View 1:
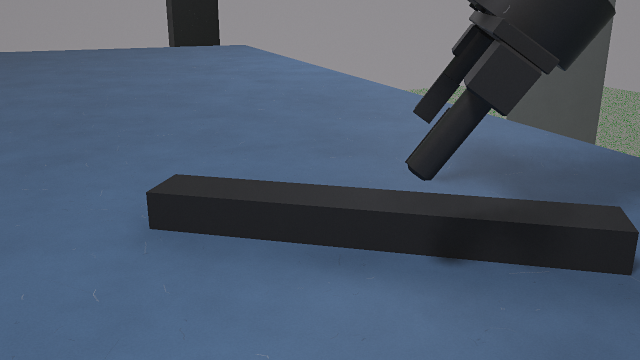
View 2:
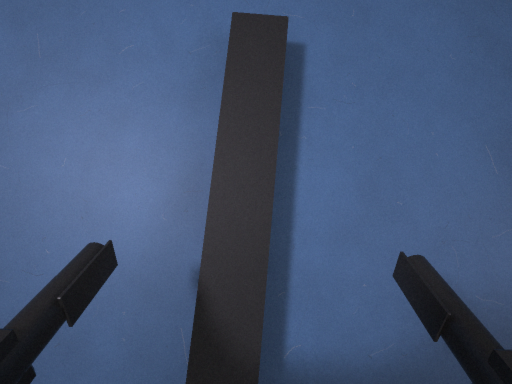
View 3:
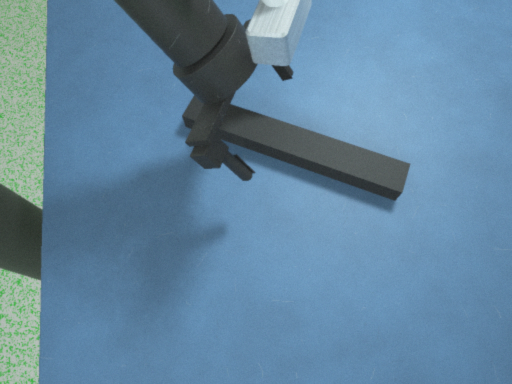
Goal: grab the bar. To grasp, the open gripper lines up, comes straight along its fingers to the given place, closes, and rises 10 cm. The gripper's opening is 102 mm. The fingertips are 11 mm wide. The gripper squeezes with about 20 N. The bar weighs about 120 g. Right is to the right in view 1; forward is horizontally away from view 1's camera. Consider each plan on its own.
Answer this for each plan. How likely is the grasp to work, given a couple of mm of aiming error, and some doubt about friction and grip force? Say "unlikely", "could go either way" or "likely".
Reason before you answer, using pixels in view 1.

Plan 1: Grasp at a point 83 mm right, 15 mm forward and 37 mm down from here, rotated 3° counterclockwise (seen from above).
Open fingertips: [609, 244] and [550, 174]
Their height above the table: 10 mm
Way in: a finger hits the bar at [633, 225].
Answer: unlikely

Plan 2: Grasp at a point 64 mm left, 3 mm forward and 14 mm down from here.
Open fingertips: [251, 201] and [304, 141]
Their height above the table: 33 mm
Way in: clear.
Between the pads: nothing. They close 13 mm short of it.
Answer: unlikely

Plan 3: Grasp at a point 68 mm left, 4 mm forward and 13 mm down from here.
Open fingertips: [242, 198] and [297, 139]
Their height above the table: 34 mm
Way in: clear.
Between the pads: nothing. They close 14 mm short of it.
Answer: unlikely
